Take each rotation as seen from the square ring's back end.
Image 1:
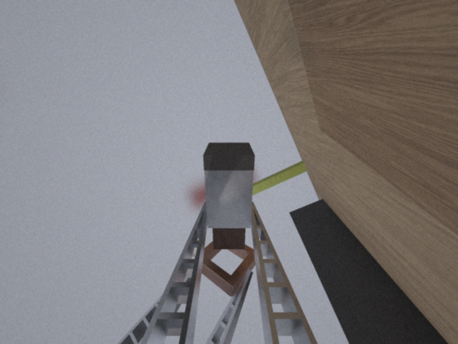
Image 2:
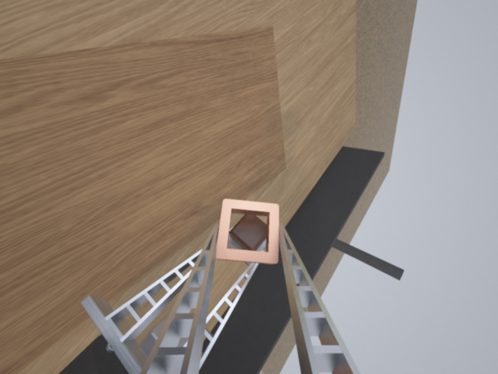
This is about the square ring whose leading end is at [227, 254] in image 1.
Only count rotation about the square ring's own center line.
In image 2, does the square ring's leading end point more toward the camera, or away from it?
away

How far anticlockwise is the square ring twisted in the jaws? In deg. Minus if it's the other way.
-5

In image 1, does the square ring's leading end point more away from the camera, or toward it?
toward
